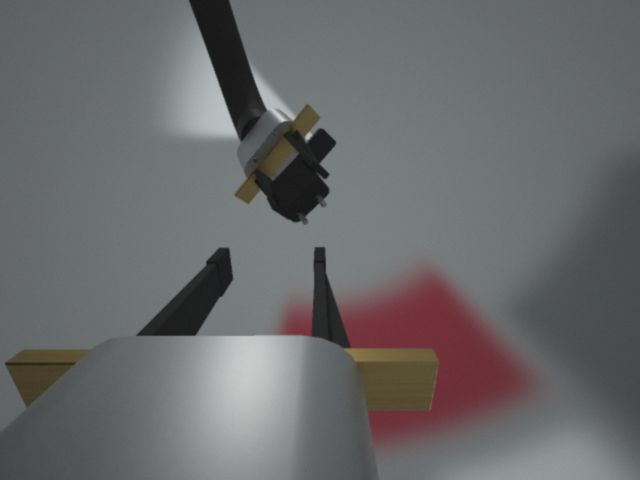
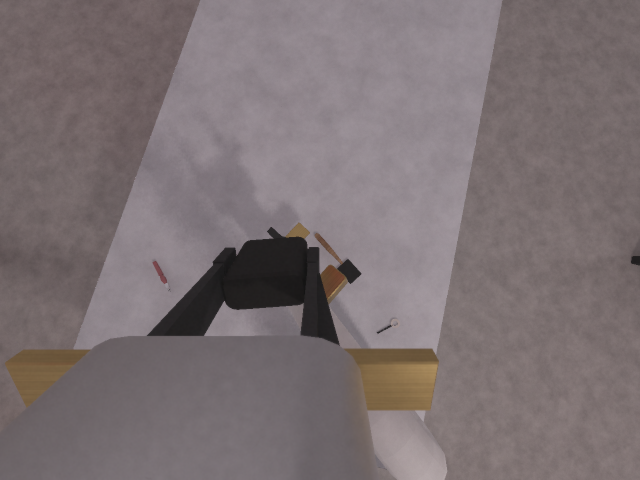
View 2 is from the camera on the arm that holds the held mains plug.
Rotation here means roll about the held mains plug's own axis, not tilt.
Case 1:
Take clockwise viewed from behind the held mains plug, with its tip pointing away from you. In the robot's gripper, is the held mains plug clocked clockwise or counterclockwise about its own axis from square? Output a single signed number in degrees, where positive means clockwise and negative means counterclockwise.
-4

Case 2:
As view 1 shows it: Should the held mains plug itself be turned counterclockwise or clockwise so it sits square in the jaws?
counterclockwise
